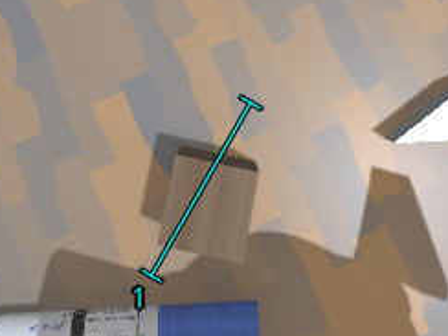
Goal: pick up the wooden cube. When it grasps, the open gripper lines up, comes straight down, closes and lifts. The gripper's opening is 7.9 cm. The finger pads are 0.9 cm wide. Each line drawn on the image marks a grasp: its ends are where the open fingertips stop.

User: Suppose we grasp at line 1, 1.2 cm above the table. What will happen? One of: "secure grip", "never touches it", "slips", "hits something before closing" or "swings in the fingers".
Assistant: secure grip
